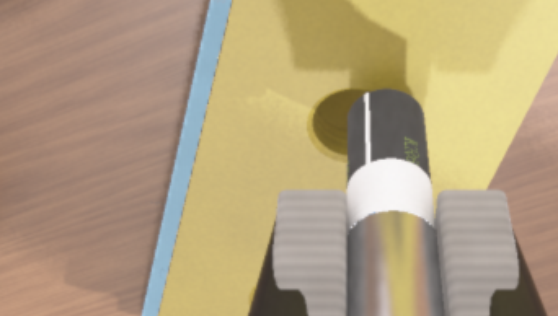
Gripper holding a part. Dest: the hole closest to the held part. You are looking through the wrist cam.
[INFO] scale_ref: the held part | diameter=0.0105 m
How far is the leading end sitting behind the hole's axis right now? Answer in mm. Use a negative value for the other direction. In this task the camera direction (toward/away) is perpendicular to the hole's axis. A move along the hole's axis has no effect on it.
-3.1
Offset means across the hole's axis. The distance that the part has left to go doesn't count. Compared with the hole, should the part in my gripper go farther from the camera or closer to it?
It should go farther from the camera.
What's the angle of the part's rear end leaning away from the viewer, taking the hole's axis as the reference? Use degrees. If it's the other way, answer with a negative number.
0
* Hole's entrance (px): (354, 127)
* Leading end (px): (385, 119)
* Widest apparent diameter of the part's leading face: 74 px
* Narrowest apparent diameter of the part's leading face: 59 px
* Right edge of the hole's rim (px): (396, 126)
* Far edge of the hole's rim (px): (354, 159)
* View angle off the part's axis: 37°
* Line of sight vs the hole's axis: 37°
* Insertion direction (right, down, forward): [0.01, -0.66, 0.75]
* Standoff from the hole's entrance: 2.4 mm
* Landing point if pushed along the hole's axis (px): (385, 108)
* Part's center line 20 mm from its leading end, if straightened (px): (388, 219)
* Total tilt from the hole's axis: 1°
